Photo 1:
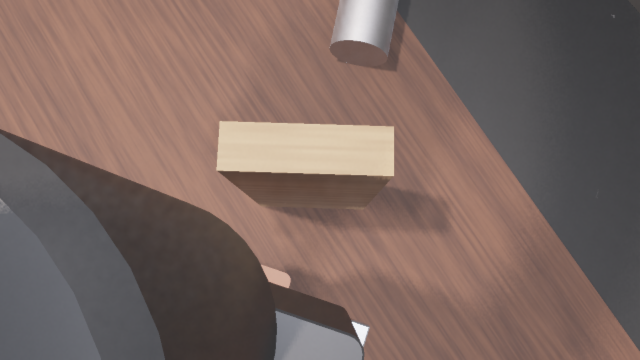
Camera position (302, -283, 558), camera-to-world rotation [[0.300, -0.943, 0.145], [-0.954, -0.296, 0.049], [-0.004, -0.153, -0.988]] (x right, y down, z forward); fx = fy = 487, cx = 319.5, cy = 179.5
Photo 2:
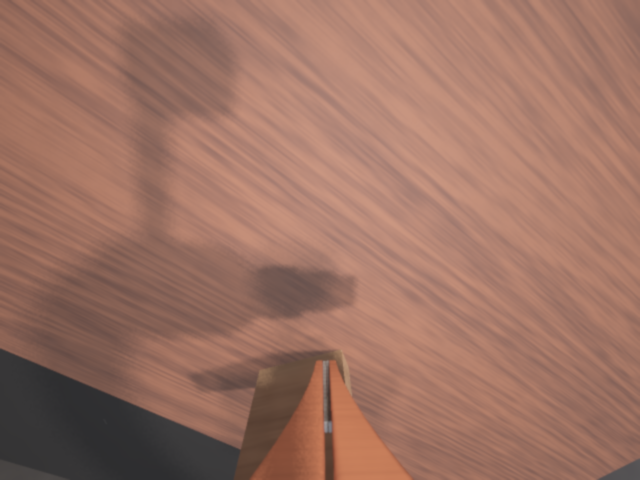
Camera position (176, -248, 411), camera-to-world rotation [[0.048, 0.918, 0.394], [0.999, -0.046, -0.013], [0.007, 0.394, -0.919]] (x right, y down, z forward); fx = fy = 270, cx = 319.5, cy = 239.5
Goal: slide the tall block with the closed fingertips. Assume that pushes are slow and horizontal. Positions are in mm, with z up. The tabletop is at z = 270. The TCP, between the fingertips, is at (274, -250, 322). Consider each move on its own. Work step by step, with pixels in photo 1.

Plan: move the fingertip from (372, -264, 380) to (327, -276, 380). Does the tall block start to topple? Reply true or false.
Center of mass: (310, 176)
Path: (329, 64) to (325, 184)
The push is 110 mm up, and the edge of the base is 9 mm past the center of mass.
Tipping takes table friction over about 0.1, and most tables have more.
Answer: true

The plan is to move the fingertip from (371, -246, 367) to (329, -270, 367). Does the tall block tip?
Center of mass: (310, 176)
Path: (286, 66) to (312, 180)
The push is 97 mm up, and the edge of the base is 10 mm past the center of mass.
Tipping takes table friction over about 0.1, and most tables have more.
Answer: Yes
